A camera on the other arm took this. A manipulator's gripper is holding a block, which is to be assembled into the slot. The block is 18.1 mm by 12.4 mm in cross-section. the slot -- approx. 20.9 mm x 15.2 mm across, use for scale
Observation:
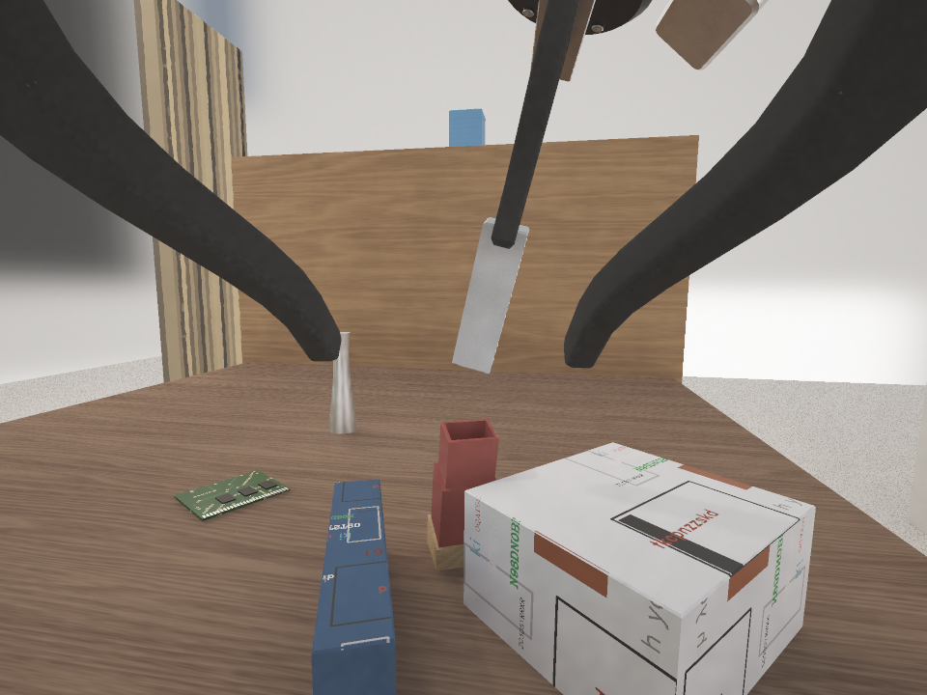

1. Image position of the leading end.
(472, 363)
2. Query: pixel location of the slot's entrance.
(469, 429)
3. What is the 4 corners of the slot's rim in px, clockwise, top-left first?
(444, 423), (485, 420), (494, 436), (451, 440)
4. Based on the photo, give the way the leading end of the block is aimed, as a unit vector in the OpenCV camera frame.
[-0.20, 0.86, 0.47]
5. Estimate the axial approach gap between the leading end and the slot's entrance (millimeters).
30.5 mm
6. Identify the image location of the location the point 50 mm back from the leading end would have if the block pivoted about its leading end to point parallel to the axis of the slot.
(481, 258)
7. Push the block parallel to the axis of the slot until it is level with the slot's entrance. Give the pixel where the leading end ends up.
(468, 419)
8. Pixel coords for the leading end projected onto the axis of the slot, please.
(474, 371)
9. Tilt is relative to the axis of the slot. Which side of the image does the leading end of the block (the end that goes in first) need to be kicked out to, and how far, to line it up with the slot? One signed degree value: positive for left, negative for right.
-8°
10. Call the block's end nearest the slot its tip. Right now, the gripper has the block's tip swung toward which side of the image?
Left
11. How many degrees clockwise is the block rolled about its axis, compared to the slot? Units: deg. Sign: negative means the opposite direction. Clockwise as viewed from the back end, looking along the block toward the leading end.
+24
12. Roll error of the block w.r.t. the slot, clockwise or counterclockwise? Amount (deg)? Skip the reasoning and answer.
clockwise, 24 degrees
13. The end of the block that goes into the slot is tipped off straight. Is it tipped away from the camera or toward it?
away
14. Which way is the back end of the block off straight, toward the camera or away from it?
Toward the camera, by 7°.
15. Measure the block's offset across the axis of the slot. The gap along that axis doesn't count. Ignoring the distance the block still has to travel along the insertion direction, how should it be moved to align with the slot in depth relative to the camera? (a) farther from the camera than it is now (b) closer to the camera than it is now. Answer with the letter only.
b
